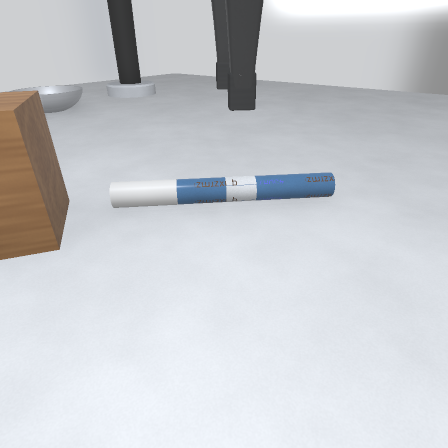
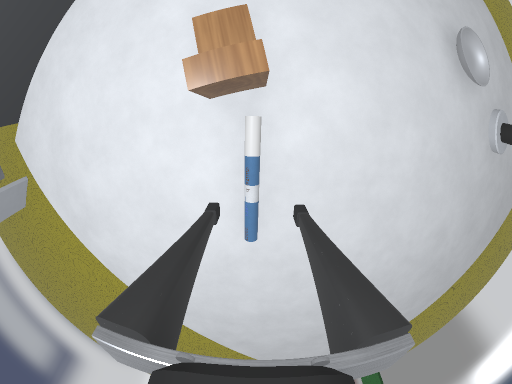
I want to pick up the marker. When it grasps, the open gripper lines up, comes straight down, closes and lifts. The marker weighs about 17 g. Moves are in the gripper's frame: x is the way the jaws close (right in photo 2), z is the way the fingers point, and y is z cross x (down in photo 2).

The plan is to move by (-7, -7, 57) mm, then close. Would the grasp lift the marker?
Yes.

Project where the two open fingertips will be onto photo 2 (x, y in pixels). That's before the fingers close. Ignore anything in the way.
(223, 180) and (279, 181)

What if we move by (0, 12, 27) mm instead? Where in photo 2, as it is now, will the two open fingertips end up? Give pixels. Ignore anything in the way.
(225, 208) and (288, 210)

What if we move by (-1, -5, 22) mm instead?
(223, 194) and (289, 195)

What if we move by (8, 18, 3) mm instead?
(230, 226) and (299, 228)
